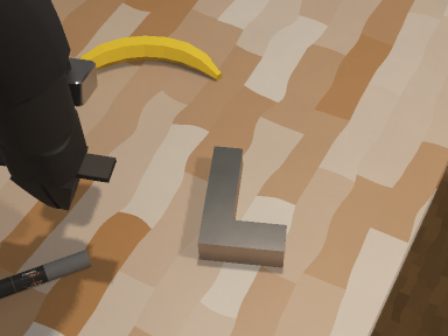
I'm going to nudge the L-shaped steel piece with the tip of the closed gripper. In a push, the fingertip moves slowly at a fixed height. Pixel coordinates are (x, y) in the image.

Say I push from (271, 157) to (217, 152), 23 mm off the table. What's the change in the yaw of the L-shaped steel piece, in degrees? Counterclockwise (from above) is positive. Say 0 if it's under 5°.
22

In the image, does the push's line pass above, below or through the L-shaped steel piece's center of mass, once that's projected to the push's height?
Above it

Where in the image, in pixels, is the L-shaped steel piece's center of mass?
(232, 215)

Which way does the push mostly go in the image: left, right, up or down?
left
